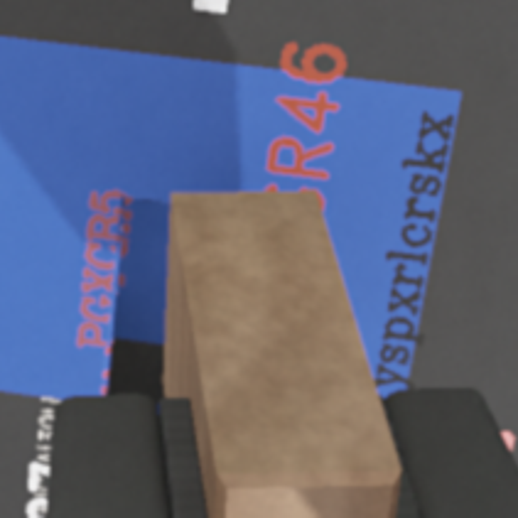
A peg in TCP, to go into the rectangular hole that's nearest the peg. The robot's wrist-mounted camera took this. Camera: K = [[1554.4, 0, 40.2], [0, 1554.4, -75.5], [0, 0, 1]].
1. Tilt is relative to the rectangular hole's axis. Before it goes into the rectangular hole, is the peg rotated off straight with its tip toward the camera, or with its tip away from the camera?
It's rotated with its tip toward the camera.
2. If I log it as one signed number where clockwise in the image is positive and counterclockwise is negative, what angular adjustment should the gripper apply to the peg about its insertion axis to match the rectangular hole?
4°
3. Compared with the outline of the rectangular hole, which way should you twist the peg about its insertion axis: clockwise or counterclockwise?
Twist it clockwise.
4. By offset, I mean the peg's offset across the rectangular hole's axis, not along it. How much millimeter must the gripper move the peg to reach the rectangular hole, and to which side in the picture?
3.4 mm to the left
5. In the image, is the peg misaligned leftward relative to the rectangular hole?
No
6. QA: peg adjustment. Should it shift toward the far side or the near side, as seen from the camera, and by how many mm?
Far side, 7.3 mm
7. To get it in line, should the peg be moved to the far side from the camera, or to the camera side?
To the far side from the camera, 7.3 mm.
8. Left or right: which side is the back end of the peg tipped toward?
Right
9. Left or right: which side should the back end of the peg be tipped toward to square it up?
Left
